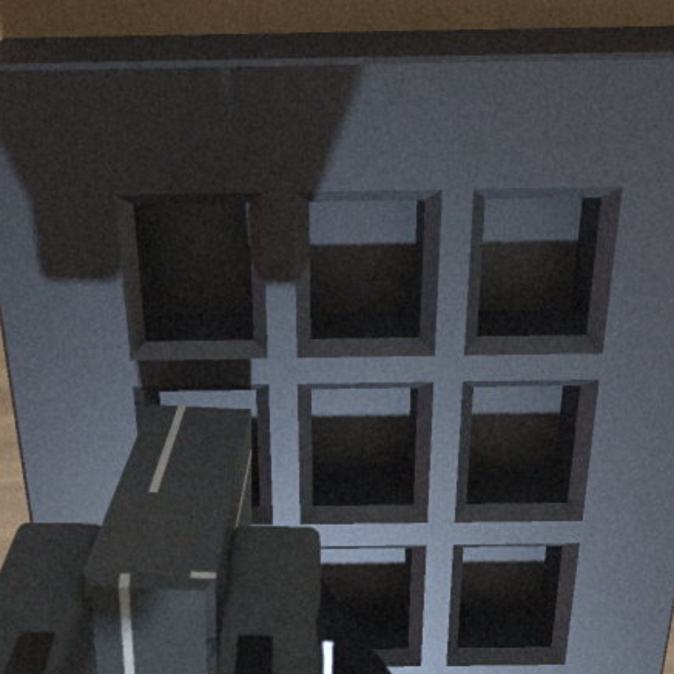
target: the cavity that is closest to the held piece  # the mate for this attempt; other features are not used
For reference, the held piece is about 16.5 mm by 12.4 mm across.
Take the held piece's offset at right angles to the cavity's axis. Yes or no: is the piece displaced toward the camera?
Yes
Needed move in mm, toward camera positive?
-1.0 mm
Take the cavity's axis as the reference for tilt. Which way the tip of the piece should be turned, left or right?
It should be turned to the left.
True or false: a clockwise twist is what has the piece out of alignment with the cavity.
True
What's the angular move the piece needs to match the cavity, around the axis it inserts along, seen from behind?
2 degrees counterclockwise
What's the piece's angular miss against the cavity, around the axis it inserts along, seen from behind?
2 degrees clockwise
